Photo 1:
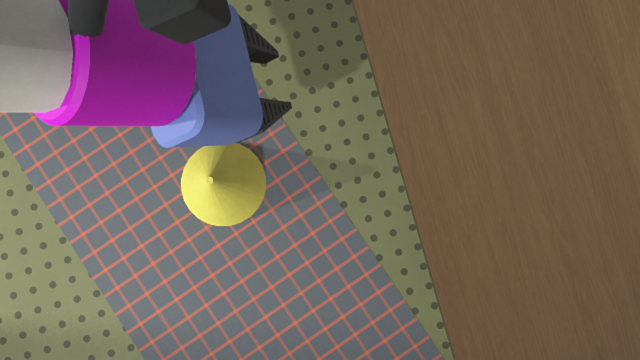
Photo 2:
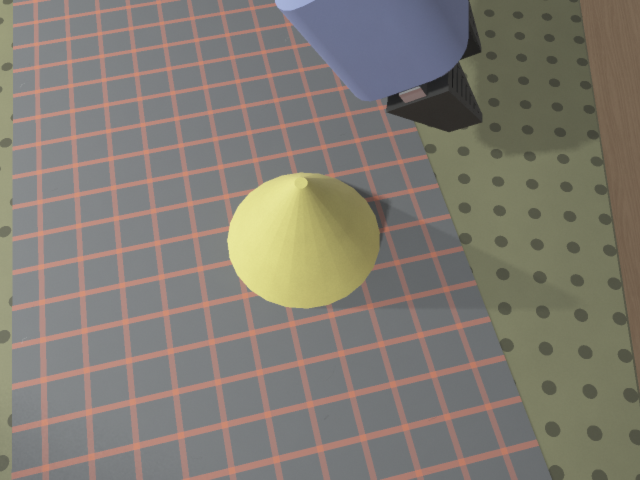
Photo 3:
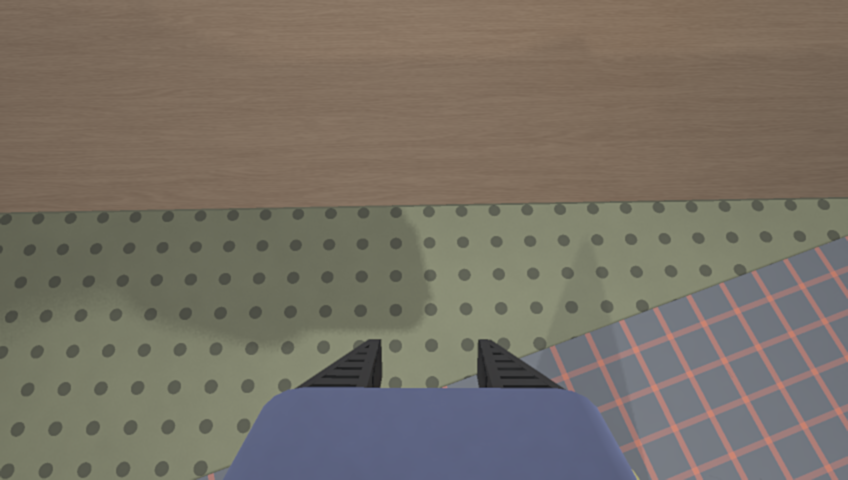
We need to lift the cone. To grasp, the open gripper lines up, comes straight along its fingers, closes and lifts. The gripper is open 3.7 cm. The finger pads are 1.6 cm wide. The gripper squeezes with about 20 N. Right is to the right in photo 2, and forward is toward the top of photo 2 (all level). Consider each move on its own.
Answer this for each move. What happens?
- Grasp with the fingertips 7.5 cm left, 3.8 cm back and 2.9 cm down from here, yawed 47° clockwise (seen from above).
A finger hits the cone on the way in.
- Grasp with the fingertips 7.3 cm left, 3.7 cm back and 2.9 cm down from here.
A finger hits the cone on the way in.
